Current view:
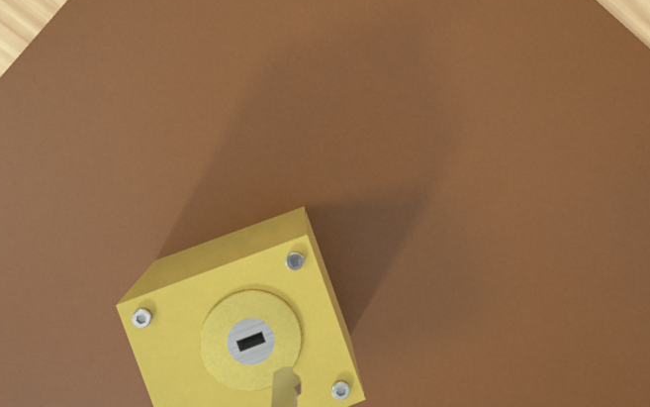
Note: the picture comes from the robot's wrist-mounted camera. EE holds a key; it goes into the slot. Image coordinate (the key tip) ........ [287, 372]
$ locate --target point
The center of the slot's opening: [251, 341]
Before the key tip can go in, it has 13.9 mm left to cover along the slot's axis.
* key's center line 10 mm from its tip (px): [287, 390]
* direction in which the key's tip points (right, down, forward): [-0.10, 0.06, 0.99]
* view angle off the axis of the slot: 24°
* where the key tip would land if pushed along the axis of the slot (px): [287, 346]
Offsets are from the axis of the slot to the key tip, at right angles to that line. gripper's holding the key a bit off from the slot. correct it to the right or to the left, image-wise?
to the left
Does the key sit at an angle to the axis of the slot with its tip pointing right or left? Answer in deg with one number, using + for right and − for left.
0
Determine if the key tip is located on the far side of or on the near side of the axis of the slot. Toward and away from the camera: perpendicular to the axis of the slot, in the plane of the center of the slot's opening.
far side
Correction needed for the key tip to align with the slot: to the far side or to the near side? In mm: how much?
1 mm to the near side
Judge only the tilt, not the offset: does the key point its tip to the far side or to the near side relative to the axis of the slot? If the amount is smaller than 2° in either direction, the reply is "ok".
far side
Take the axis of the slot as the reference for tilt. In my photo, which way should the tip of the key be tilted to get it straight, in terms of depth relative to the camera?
Toward the camera
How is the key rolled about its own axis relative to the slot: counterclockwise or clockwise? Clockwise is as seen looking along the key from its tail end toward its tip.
clockwise
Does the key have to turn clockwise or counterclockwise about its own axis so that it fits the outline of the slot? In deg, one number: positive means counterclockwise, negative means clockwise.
20
